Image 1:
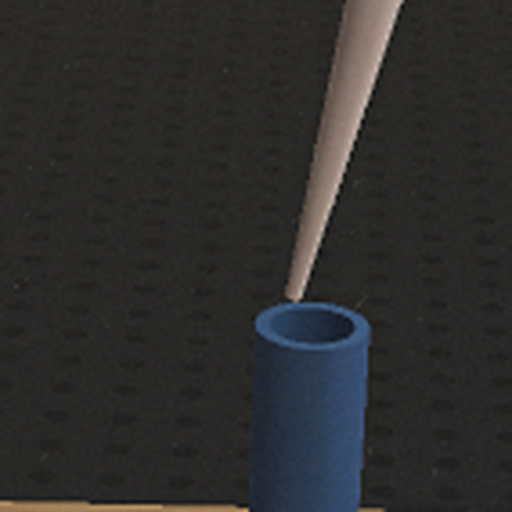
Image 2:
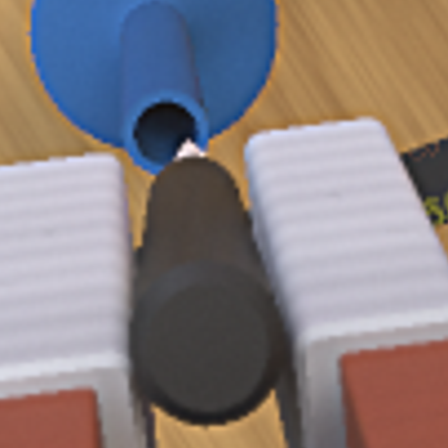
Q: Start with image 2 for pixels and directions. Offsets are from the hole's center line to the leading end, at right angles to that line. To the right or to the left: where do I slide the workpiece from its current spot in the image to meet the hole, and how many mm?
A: To the left, 2.6 mm
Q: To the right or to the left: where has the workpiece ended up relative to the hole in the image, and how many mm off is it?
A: To the right, 2.6 mm
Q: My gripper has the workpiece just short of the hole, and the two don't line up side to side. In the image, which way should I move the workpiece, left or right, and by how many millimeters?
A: Left, 2.6 mm
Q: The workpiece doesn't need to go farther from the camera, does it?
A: No, it doesn't.
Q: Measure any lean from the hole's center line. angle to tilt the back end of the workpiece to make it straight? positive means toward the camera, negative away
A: -12°
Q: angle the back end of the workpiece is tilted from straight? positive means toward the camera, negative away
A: +12°
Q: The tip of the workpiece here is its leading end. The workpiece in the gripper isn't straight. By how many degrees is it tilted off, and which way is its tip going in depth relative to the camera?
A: 12°, tip away from the camera
